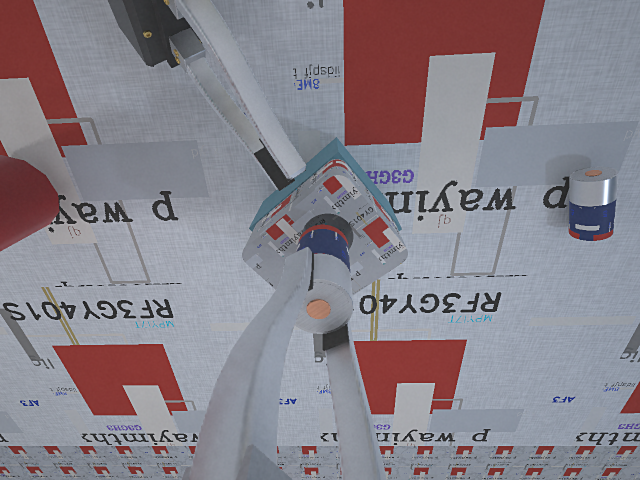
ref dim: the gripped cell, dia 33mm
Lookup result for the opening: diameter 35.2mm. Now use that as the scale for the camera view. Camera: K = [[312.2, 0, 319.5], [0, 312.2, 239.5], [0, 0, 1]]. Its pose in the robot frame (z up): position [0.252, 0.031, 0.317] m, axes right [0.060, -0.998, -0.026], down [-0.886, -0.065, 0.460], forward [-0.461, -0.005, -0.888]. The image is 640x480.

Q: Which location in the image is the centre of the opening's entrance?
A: (327, 237)

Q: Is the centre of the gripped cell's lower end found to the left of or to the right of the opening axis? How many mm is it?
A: Left, 3 mm

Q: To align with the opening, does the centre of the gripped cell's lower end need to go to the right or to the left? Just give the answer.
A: Right

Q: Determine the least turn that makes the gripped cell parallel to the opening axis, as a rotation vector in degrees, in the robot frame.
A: [1, 0, 0]

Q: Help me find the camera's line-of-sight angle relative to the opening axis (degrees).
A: 26.9°

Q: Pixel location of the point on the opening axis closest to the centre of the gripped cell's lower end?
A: (327, 245)

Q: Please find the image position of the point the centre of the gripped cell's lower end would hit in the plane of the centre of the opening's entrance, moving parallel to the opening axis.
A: (323, 239)

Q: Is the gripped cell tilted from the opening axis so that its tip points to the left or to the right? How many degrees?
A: Right, 1.0°

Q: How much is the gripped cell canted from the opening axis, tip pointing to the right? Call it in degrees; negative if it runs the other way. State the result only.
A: +1.0

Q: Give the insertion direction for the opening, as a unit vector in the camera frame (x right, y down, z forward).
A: [0.03, -0.46, 0.89]

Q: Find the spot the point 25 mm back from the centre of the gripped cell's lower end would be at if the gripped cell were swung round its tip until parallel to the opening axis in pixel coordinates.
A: (322, 268)

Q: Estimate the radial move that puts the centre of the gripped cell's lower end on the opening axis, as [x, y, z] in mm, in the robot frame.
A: [1.7, -2.8, 0.0]

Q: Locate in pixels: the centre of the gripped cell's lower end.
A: (323, 247)

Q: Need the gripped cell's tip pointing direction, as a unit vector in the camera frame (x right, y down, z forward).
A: [0.04, -0.45, 0.89]

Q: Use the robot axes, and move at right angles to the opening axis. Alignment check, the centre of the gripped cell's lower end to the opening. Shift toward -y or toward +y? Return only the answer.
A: -y

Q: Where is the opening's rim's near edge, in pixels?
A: (328, 213)

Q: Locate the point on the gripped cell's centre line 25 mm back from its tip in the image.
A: (321, 268)
